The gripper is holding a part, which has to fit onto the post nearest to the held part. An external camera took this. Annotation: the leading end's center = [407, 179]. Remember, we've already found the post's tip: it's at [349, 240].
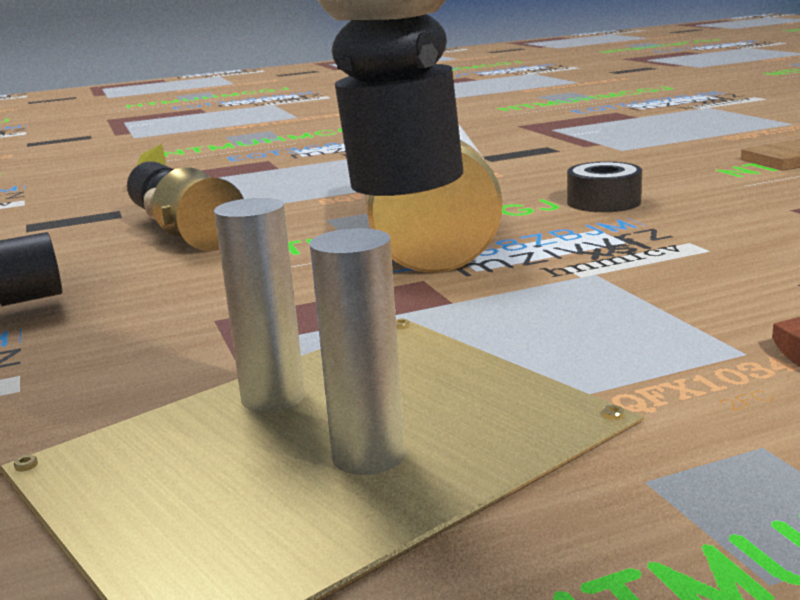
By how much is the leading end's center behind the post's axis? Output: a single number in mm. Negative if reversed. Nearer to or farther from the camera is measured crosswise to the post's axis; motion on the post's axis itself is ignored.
-7.9

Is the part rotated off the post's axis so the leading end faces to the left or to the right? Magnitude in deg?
Right, 4°

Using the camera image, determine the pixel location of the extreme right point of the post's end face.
[390, 237]

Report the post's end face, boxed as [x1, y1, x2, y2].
[309, 228, 390, 252]

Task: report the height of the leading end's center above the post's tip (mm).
14.8 mm

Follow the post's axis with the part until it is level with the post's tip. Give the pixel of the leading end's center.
[411, 246]

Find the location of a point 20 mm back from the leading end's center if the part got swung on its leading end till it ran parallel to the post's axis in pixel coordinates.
[401, 82]
